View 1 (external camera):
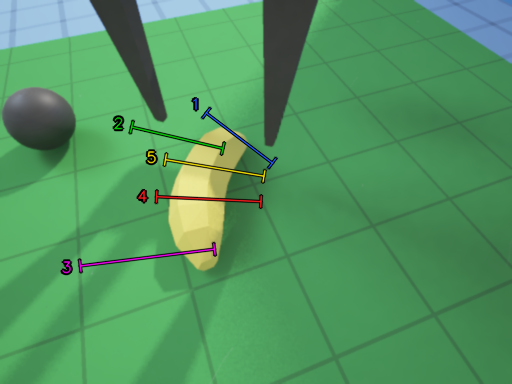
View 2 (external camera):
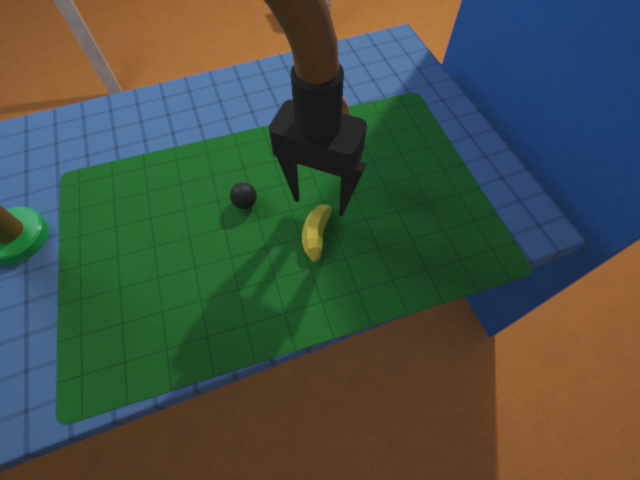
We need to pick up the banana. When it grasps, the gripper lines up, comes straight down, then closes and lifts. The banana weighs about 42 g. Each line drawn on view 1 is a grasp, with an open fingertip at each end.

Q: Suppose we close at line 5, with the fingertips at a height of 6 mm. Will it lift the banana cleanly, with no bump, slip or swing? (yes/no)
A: yes
